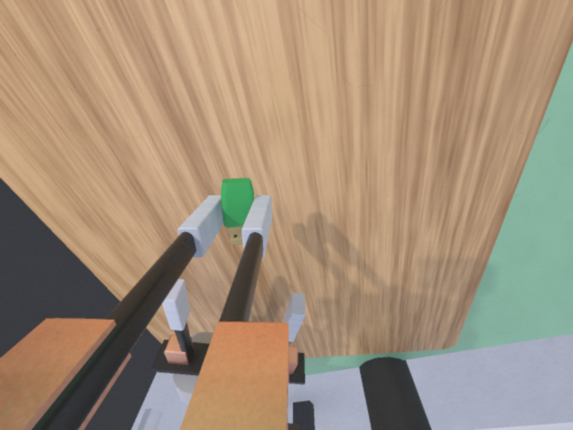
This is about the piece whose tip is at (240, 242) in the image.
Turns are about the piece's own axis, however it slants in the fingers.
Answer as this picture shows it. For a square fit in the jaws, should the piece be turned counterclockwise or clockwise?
clockwise
